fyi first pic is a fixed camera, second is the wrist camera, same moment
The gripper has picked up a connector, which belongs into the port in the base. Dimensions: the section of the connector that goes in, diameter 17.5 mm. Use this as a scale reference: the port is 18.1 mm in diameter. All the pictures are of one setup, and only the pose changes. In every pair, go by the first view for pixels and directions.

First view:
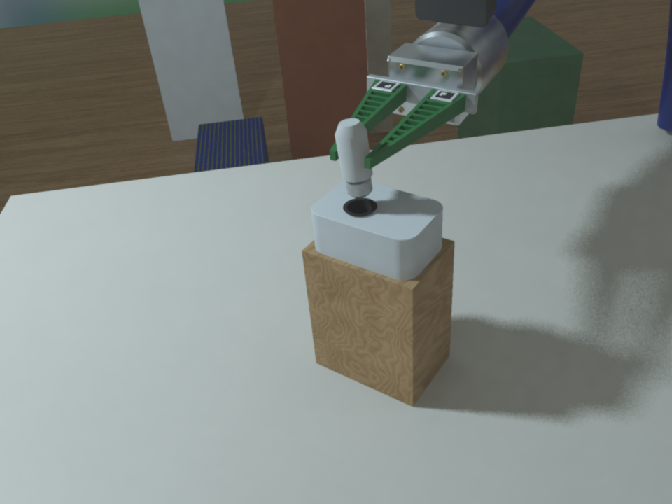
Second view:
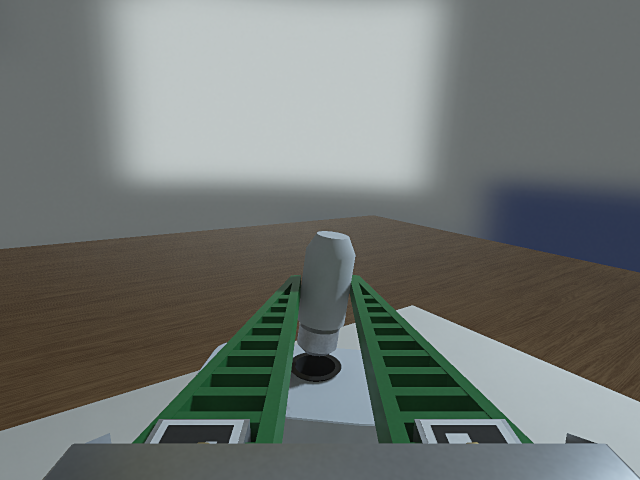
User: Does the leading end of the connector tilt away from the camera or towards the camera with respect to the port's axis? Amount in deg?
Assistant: 2.8° towards
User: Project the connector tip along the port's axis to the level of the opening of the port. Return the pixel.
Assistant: (361, 205)

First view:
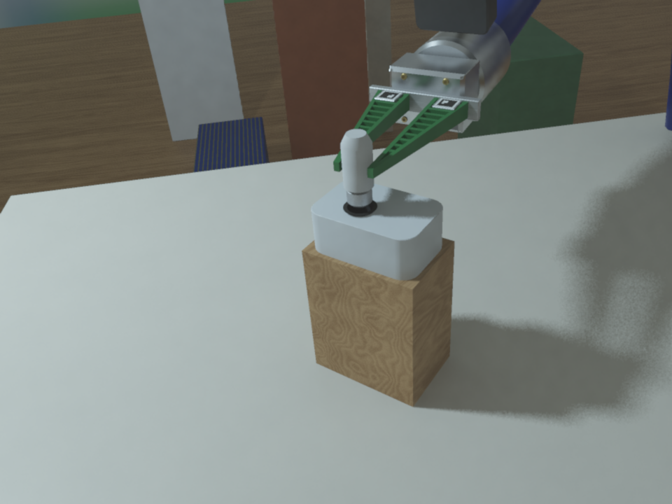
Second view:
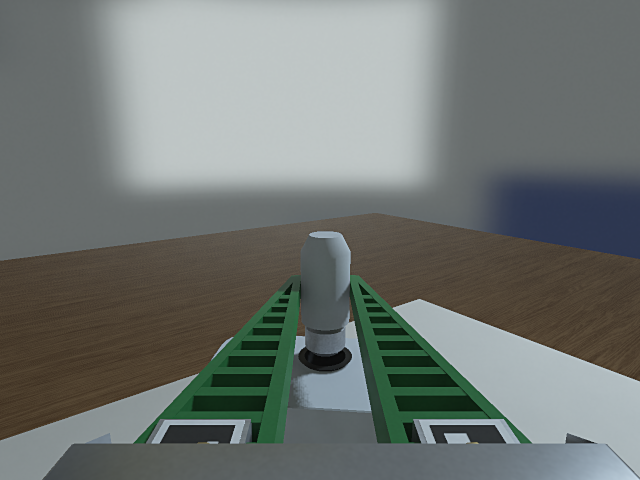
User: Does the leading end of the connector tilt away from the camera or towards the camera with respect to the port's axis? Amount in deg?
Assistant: 0.0°
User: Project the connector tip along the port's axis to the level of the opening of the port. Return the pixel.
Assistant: (360, 206)

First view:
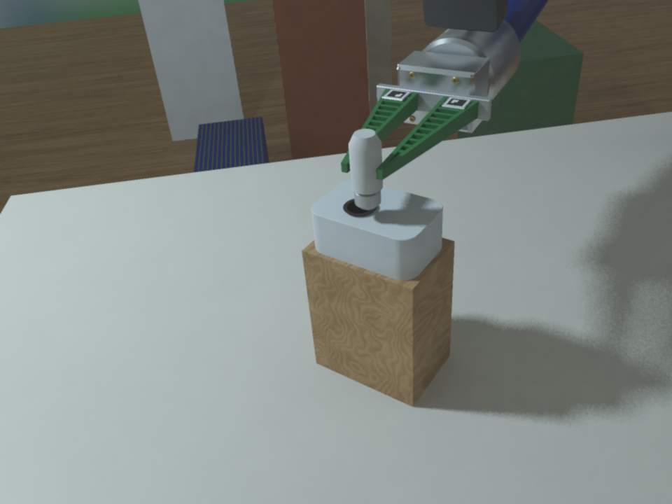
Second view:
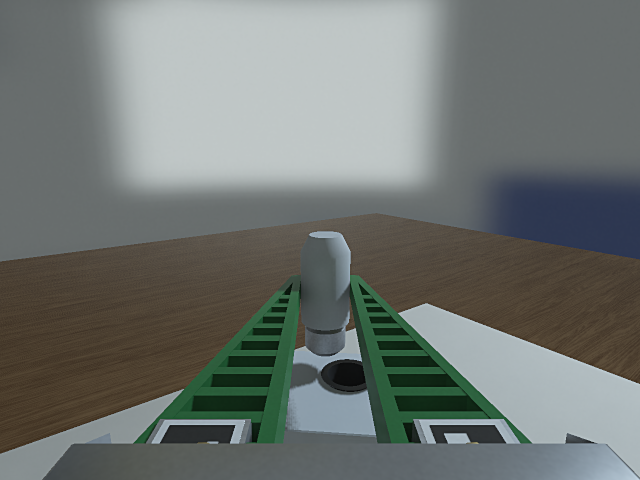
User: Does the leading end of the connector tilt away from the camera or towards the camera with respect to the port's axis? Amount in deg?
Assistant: 0.0°
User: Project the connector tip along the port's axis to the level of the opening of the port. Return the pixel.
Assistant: (368, 214)

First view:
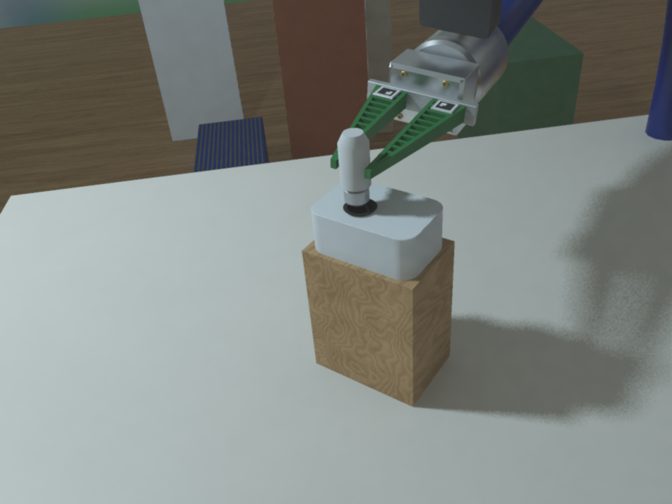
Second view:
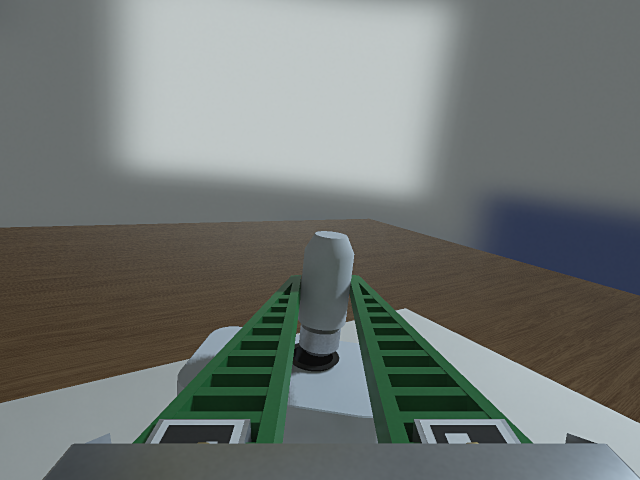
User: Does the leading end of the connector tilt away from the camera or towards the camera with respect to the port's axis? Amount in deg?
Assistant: 0.0°
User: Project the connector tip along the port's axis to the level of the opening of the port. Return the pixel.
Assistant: (357, 205)

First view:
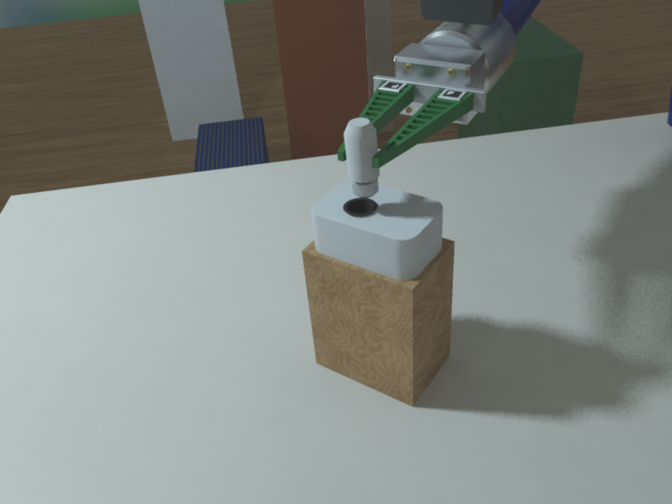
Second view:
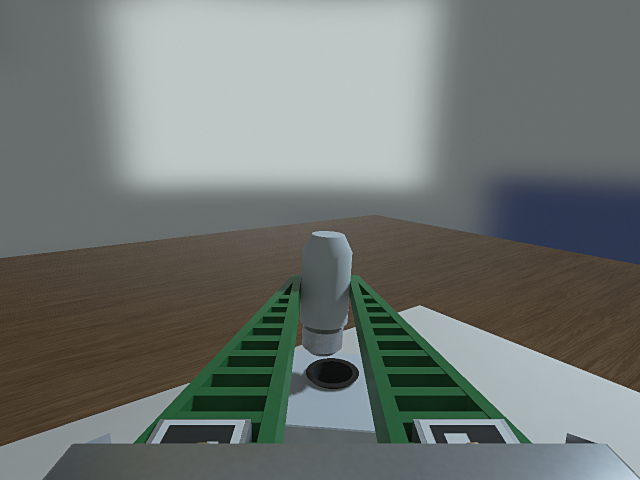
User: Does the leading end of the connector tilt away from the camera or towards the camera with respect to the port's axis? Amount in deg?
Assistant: 0.4° towards
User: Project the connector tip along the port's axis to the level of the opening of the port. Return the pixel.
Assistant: (366, 207)

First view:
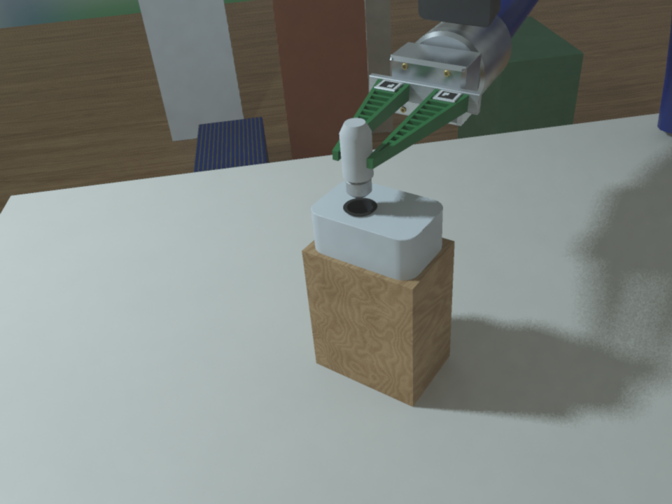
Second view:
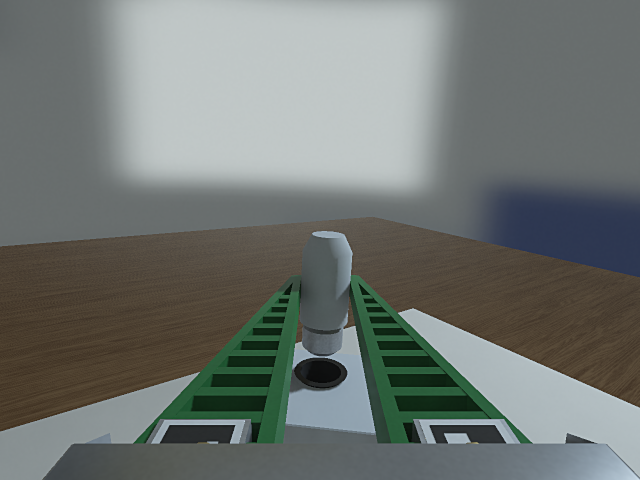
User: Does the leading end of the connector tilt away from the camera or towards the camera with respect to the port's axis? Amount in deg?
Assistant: 0.0°
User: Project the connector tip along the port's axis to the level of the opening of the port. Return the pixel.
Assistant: (360, 206)
